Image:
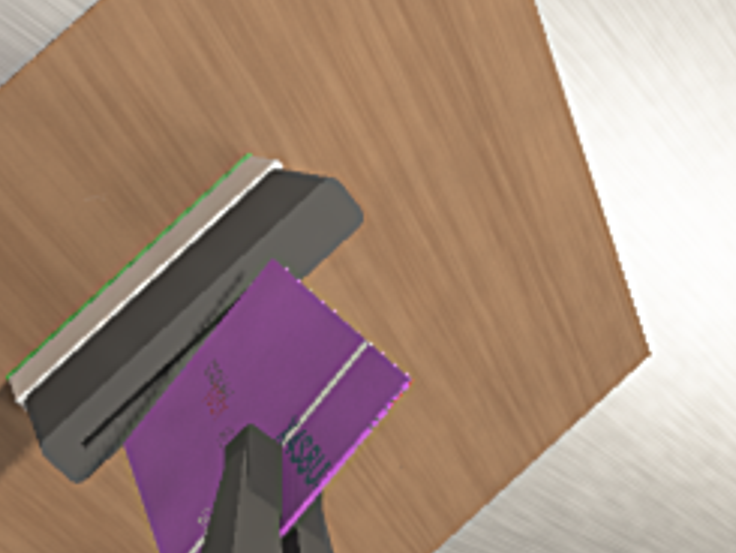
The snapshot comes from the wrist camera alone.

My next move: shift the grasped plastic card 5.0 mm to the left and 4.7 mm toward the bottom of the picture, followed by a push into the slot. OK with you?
No. Swing the grasped plastic card's rear end 3 deg to the right and 5 deg toward the top of the picture, pivoting on its leading end. Twist it 11 deg clockwise, as seen from its rear end. Then make that move, and slide it straight in.
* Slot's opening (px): (168,366)
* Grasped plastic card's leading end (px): (197,353)
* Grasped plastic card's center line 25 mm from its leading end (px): (220,388)
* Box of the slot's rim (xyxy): [83, 287, 254, 446]
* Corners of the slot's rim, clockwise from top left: (83,441), (250,287), (254,292), (87,446)
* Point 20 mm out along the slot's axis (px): (187,386)
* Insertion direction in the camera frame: [-0.29, -0.30, 0.91]
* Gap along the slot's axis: 8.7 mm
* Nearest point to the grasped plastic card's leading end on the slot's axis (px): (176,375)
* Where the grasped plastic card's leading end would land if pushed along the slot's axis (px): (189,345)
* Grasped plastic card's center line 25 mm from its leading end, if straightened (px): (225,378)
